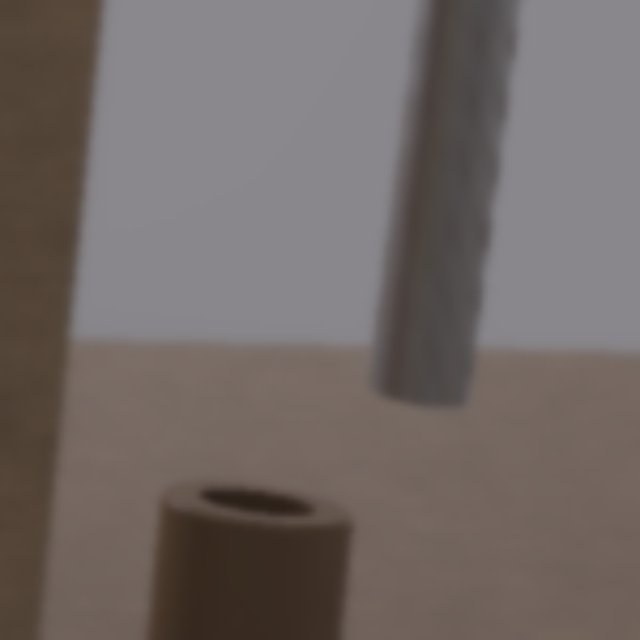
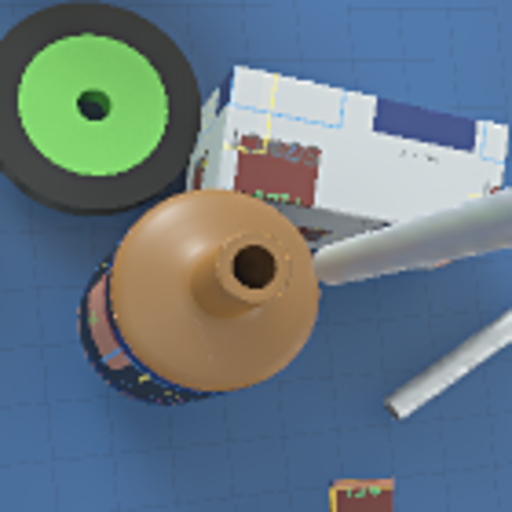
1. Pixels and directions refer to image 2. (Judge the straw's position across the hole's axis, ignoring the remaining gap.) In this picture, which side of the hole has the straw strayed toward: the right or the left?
It has strayed toward the right.

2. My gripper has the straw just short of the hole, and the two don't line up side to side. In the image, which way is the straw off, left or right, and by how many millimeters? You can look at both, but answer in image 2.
Right, 12.6 mm

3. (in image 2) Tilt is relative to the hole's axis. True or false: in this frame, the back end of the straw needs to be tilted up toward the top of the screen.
True
